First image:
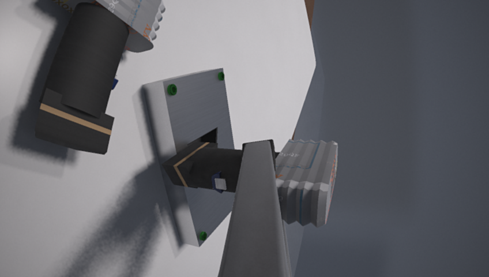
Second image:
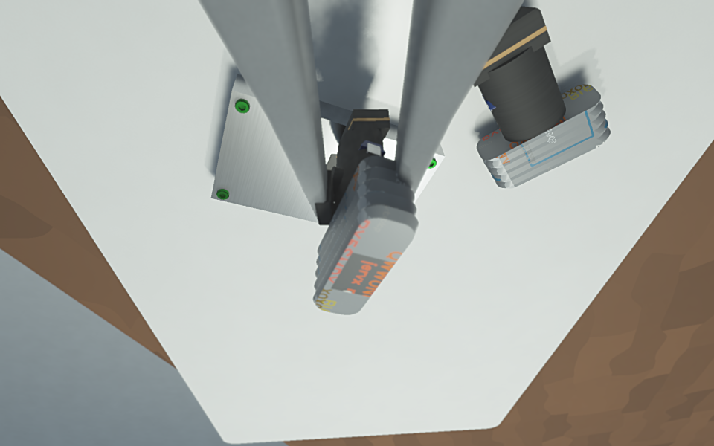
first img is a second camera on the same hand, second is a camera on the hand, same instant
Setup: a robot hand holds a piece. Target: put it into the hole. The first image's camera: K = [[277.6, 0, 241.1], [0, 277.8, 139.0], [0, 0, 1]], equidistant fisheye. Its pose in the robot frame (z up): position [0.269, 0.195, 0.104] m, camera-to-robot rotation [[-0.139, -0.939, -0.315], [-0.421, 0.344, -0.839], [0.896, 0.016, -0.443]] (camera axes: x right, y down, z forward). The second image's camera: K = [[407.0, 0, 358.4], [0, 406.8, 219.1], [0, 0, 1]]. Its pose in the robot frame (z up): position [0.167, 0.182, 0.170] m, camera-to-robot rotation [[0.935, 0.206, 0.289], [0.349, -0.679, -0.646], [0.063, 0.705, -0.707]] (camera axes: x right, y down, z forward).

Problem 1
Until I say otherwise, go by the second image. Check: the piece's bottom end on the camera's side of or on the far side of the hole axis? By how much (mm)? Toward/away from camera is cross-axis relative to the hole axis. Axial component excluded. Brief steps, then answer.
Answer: The second image: leading end at (359, 131), hole at (338, 175)
The first image: leading end at (180, 164), hole at (205, 147)
Let g be the gap along the axis, d the offset away from the second image's camera, and s the offset to the right in the second image
s ≈ 11.7 mm
In the second image it looks -19.5 mm out along the axis: 0.62 g + 0.78 d - 0.03 s = -19.5
In the first image it looks 9.9 mm across the axis (down is positive): -0.72 d - 0.7 s = 9.9
Solving: g = 0.7 mm, d = -25.1 mm
Final answer: 25.1 mm to the camera's side
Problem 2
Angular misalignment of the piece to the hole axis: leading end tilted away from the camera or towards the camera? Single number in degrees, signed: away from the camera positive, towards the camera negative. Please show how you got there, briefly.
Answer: Leading end at (359, 131)
50 mm back along its center line: (359, 207)
If it were straight, that would be at (368, 204)
The difference has a component of 2.1 px away from the camera
At about 1.92 px/mm, that's 2.1 / 1.92 = 1.1 mm
Its back end leans asin(1.1 / 50) = 1° that way, so its leading end points towards the camera
Final answer: -1
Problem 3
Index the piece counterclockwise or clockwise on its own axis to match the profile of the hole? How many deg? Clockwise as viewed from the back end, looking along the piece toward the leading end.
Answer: 1° clockwise
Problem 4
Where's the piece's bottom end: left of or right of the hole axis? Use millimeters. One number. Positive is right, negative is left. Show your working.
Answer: Leading end at (359, 131), hole at (338, 175)
Gap along the axis ≈ 0.9 mm
Pushed straight in, it lands at (359, 130)
Its miss has a component of 23.9 px right
Scale that way ≈ 2.05 px/mm
Offset = 23.9 / 2.05 = 11.7 mm
Final answer: 11.7
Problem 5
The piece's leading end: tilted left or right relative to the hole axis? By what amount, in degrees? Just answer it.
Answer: 4° right
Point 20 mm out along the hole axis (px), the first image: (233, 148)
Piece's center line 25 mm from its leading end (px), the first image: (220, 168)
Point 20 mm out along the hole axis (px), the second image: (340, 201)
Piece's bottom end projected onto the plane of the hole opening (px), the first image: (179, 164)
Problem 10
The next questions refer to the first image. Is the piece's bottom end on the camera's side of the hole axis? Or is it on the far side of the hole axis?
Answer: Camera's side
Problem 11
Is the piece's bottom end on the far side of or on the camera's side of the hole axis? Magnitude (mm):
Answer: 25.6 mm to the camera's side
